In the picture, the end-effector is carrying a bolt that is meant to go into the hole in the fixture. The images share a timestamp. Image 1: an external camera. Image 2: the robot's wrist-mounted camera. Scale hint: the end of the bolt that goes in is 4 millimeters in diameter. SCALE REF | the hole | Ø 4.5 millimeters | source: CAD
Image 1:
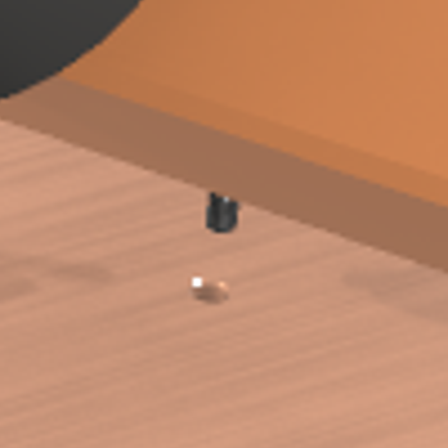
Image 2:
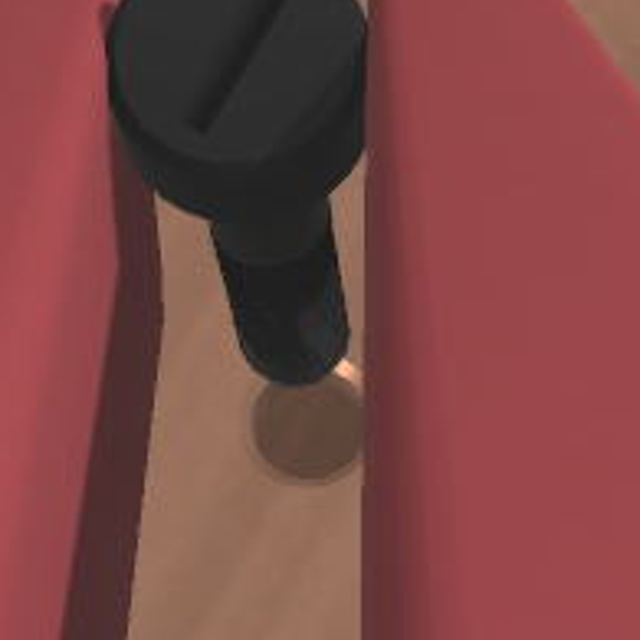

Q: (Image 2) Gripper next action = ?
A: It's lined up and straight, so guide it straight in.
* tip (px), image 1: (220, 225)
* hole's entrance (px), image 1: (210, 290)
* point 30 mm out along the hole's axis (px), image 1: (239, 87)
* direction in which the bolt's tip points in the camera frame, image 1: [-0.02, 0.86, 0.52]
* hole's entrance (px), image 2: (308, 419)
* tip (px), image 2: (294, 336)
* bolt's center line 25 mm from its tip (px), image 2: (235, 51)
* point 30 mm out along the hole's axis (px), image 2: (247, 119)
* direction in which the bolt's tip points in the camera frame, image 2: [0.02, 0.38, 0.93]
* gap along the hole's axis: 9.9 mm
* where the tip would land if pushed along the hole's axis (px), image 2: (311, 418)
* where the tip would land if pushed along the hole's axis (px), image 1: (210, 290)
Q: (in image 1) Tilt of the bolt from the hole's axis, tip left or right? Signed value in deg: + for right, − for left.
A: 0
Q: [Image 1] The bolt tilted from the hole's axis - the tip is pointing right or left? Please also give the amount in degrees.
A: 0°
